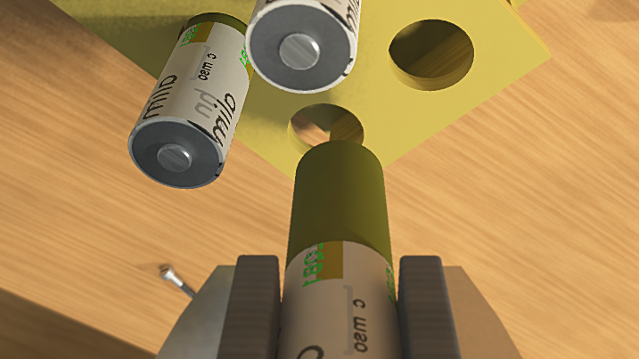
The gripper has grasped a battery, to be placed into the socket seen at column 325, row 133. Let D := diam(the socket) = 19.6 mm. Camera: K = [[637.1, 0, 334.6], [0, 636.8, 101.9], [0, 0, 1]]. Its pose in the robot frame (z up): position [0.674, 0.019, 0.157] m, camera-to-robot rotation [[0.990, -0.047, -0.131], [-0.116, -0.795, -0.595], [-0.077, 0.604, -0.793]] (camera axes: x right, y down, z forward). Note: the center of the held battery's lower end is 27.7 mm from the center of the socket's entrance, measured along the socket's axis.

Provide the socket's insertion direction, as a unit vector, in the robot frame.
[0.00, 0.00, -1.00]
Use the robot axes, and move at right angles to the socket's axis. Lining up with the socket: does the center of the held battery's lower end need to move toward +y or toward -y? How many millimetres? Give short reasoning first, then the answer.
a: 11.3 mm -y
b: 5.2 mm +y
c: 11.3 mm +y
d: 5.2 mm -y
Move to the right ≈ -4.3 mm, along [0.98, -0.21, 0.00]
Move further from the camera ≈ 12.5 mm, along [-0.21, -0.98, 0.00]
y: -4.3 × -0.21 + 12.5 × -0.98 = -11.3 mm
Final answer: a
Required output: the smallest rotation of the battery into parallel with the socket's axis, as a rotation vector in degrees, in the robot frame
[9, -5, 0]
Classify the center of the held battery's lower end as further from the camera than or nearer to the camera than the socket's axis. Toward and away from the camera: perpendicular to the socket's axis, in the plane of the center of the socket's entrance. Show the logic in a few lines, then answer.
Tip at (339, 176), socket at (325, 133)
Gap along the axis ≈ 27.7 mm
Pushed straight in, it lands at (347, 97)
Its miss has a component of 39.3 px nearer to the camera
Scale that way ≈ 3.14 px/mm
Offset = 39.3 / 3.14 = 12.5 mm
Final answer: Nearer
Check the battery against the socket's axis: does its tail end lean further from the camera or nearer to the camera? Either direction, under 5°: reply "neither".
Nearer
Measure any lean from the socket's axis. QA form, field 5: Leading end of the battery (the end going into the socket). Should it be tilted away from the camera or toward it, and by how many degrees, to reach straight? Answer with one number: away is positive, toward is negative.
-10°
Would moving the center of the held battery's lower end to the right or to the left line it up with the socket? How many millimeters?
4.3 mm left
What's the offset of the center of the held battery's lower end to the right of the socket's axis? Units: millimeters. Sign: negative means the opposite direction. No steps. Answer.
4.3
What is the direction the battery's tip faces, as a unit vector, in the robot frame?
[-0.09, -0.15, -0.98]
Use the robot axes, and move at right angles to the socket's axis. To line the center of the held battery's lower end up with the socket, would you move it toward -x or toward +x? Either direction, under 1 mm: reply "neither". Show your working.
Move to the right ≈ -4.3 mm, along [0.98, -0.21, 0.00]
Move further from the camera ≈ 12.5 mm, along [-0.21, -0.98, 0.00]
x: -4.3 × 0.98 + 12.5 × -0.21 = -6.8 mm
Final answer: -x
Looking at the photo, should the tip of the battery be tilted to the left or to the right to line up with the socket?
To the right.
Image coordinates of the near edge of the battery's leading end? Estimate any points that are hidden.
(343, 139)
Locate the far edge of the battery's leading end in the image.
(335, 211)
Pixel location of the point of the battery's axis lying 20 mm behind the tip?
(339, 239)
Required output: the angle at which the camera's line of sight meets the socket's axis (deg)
40
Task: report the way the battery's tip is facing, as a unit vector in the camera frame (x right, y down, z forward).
[0.01, -0.47, 0.88]
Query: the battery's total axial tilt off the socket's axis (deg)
10
